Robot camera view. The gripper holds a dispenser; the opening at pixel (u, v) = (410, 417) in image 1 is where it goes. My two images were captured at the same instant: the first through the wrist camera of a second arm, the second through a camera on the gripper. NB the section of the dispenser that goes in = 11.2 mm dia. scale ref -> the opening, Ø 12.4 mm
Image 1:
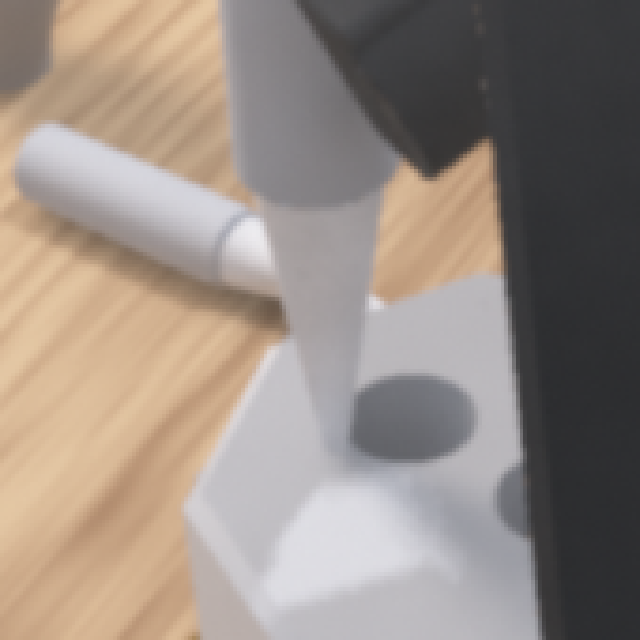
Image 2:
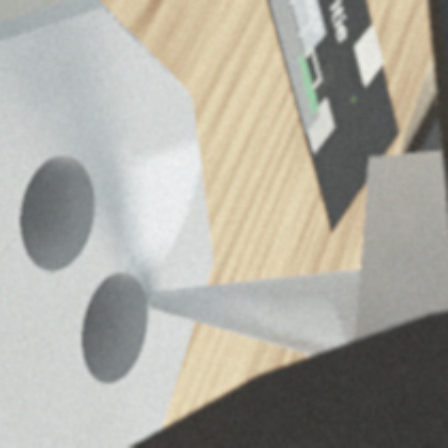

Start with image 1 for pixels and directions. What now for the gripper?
Move the dispenser 6.8 mm right and 3.2 mm away from the camera. Then push it straight in.
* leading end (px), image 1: (335, 444)
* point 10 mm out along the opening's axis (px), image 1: (406, 331)
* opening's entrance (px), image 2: (116, 327)
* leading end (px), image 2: (155, 300)
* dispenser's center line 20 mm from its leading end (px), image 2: (300, 312)
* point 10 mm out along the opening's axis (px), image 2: (188, 335)
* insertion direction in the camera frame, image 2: [-0.89, 0.05, 0.44]
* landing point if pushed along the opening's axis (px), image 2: (154, 300)
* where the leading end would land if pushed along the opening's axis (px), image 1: (335, 445)
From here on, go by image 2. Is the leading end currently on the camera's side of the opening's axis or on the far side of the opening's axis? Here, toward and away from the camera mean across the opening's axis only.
far side
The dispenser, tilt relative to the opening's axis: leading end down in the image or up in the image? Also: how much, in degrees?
down, 0.5°
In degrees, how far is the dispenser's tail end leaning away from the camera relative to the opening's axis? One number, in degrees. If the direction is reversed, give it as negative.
-0.3
